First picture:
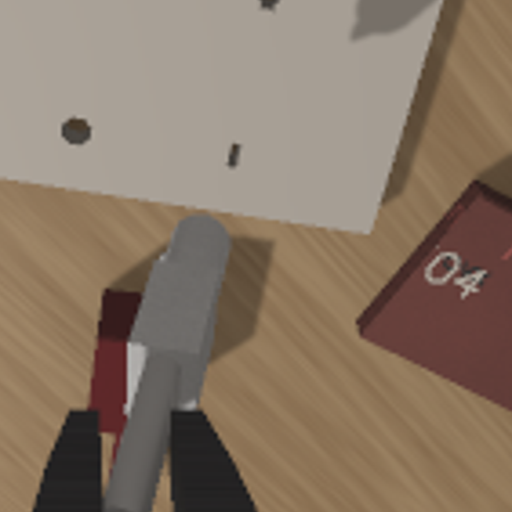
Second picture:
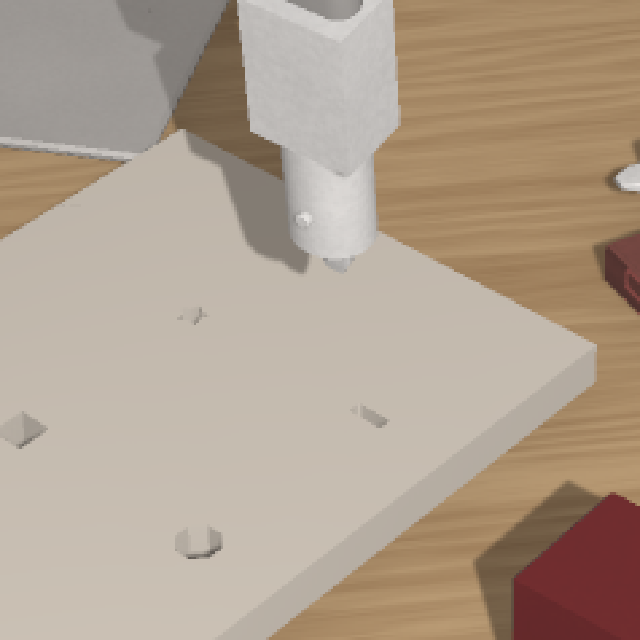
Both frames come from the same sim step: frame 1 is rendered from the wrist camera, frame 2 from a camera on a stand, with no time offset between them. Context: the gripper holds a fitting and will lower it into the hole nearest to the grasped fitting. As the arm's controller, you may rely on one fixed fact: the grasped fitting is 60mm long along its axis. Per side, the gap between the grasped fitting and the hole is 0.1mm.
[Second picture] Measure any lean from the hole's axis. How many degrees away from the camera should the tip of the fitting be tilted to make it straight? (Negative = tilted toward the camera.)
-9.1°

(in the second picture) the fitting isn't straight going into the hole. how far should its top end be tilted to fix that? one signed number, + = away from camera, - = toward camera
+9.1°

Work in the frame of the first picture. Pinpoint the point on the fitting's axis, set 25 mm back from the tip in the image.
(177, 326)

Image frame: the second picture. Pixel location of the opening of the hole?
(369, 415)

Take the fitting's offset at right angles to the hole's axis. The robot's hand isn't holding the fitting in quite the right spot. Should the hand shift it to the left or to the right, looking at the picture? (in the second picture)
It should shift it to the right.

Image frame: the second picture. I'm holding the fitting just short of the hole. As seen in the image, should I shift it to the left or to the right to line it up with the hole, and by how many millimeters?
To the right, 3.1 mm

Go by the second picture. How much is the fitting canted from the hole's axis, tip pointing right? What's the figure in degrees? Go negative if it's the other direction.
2.1

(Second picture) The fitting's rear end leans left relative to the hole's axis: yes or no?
Yes

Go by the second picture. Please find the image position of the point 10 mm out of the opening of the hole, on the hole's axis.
(368, 341)

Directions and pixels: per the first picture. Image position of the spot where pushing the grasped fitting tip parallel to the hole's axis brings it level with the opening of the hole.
(206, 151)

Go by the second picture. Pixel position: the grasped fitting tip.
(336, 268)

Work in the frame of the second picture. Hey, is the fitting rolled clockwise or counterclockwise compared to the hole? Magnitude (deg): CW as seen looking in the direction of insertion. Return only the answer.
6.7° counterclockwise

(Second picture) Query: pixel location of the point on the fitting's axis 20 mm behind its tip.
(324, 123)

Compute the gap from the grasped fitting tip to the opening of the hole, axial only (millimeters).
22.1

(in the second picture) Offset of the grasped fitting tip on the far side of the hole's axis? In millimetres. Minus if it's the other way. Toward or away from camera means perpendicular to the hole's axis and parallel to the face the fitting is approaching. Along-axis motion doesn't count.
-3.3

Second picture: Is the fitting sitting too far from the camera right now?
No

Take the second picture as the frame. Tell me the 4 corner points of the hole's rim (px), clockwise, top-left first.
(349, 410), (359, 403), (390, 420), (380, 428)

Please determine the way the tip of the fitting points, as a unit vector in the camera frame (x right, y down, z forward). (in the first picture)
[0.24, -0.56, 0.79]

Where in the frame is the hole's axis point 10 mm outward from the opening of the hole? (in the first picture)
(235, 184)

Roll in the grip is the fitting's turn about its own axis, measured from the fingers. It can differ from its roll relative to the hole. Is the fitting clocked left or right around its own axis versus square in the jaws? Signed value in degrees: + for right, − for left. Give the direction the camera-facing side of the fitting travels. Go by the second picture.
0.4

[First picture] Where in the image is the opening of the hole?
(234, 155)

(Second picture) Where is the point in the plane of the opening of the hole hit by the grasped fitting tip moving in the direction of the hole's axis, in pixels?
(340, 436)

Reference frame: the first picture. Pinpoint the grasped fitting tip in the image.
(207, 219)

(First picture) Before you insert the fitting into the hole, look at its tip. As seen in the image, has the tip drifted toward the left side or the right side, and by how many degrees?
The right side, 8.9 degrees

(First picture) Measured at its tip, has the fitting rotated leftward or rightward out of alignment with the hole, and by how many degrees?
Rightward, 8.9°

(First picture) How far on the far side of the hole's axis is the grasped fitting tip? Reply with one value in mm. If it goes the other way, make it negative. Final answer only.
-1.0

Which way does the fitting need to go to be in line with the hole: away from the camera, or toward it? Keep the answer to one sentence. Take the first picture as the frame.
It needs to go away from the camera.
